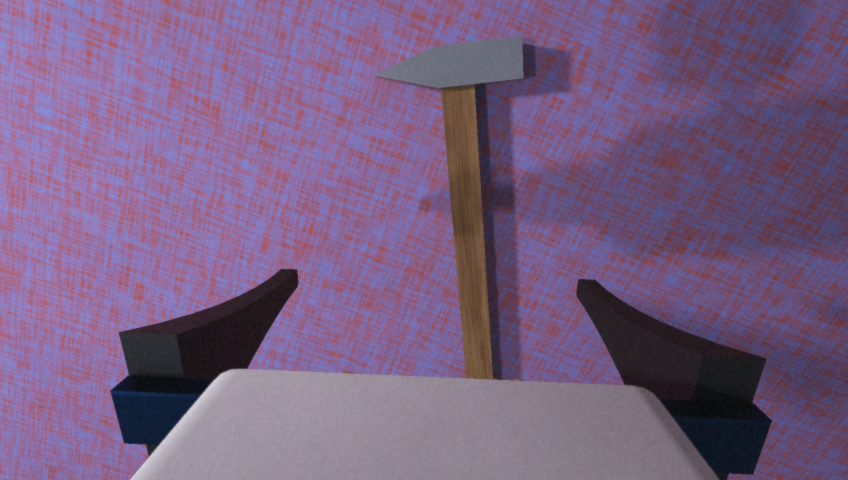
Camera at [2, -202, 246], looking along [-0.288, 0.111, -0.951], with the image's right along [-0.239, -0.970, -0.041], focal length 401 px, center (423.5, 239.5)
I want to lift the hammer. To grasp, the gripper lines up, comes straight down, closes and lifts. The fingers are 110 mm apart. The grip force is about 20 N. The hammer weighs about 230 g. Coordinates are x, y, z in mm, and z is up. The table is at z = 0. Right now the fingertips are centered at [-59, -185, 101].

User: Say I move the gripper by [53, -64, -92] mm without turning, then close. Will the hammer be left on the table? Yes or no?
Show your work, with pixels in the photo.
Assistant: Open fingertips: [429, 103] and [628, 107]
Their height above the table: 8 mm
Way in: clear.
The fingers overlap it by 7 mm from their tips.
Width at the pads: 18 mm
Once gripped, the pads press on it head-on.
Weight: about 230 g
Center of mass: [463, 111], 5 mm horizontally from the middle of where it's gripped
The pads can hold that.
Answer: No
